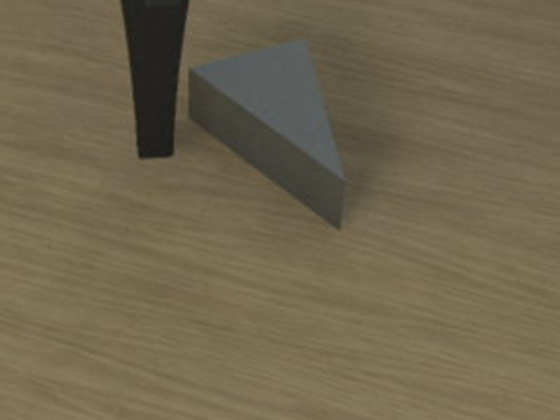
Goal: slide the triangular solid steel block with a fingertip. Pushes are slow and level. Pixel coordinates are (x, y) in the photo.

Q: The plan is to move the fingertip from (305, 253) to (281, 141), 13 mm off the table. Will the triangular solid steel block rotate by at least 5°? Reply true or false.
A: true
